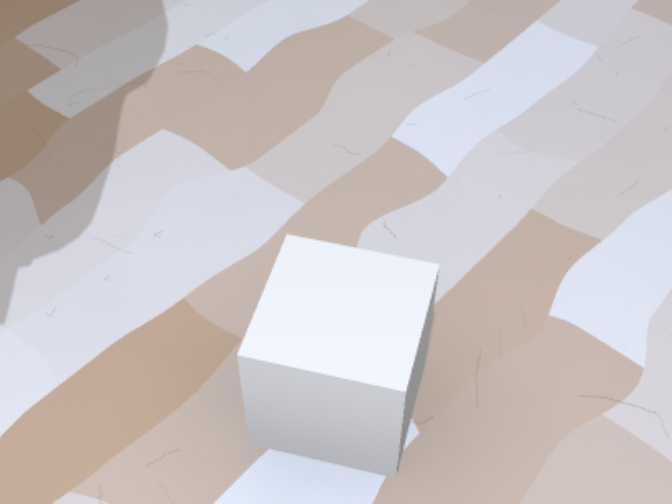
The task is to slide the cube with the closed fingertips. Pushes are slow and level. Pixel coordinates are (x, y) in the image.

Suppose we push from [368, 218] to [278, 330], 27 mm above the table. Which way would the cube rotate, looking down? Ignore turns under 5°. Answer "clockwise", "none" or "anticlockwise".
anticlockwise
